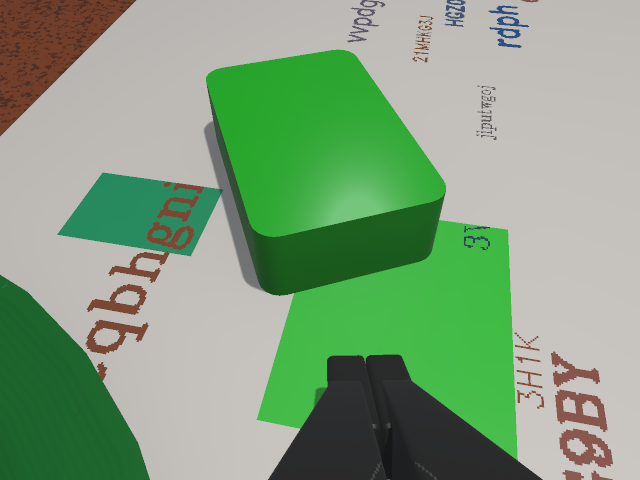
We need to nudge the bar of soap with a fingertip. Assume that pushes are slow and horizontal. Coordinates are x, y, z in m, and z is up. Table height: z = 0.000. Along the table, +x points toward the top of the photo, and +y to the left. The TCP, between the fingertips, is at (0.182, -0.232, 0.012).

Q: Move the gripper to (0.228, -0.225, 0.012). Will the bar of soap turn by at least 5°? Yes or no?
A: No
